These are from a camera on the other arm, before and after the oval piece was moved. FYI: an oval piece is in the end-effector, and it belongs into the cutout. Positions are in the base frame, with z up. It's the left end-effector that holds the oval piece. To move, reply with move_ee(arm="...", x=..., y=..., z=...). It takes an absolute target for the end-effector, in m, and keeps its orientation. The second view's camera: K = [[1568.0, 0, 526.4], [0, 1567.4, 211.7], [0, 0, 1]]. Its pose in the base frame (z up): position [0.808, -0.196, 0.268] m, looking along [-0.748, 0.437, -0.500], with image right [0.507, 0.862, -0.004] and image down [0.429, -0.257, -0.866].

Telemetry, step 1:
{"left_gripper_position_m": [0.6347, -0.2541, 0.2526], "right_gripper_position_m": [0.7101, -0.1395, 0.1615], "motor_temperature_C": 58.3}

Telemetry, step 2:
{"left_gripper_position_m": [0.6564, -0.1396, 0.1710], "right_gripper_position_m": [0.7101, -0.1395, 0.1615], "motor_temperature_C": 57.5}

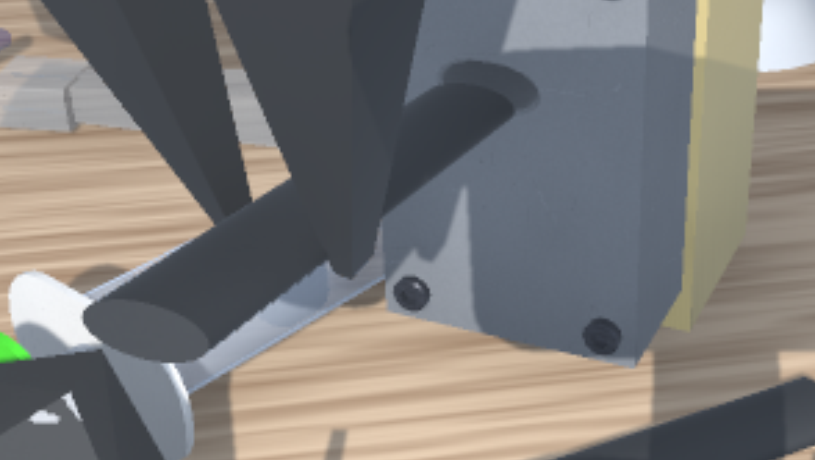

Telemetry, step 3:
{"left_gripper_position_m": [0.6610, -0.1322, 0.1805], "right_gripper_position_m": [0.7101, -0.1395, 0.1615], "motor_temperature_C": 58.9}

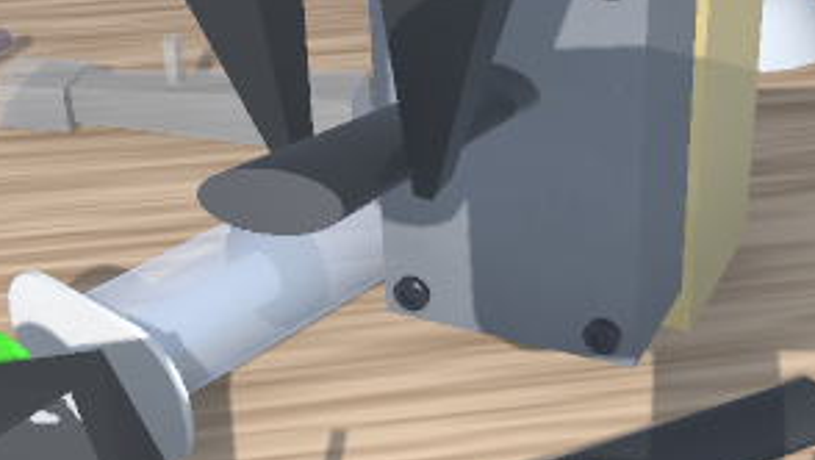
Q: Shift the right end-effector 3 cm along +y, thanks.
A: move_ee(arm="right", x=0.7101, y=-0.1095, z=0.1615)

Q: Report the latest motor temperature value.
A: 58.9 C

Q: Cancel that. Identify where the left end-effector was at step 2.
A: [0.6564, -0.1396, 0.1710]

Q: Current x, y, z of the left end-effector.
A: [0.6610, -0.1322, 0.1805]
